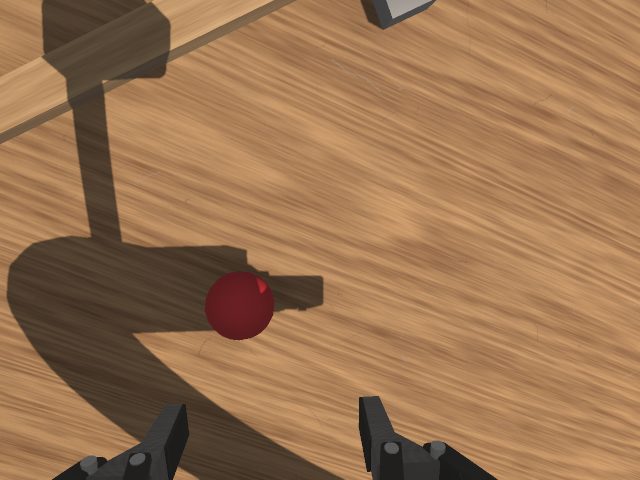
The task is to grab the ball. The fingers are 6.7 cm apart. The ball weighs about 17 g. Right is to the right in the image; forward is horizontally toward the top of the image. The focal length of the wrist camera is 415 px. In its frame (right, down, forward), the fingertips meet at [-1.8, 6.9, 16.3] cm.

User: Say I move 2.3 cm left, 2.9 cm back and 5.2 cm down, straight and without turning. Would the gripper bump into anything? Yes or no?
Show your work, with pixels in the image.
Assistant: Path of the gripper's tip: [273, 415] to [238, 396]
Height above the table: 9.6 cm to 4.4 cm
Nothing is in the way.
Answer: No

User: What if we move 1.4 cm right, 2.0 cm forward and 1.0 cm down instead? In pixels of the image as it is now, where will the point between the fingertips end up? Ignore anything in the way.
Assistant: [309, 357]

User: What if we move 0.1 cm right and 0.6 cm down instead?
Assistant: [278, 405]
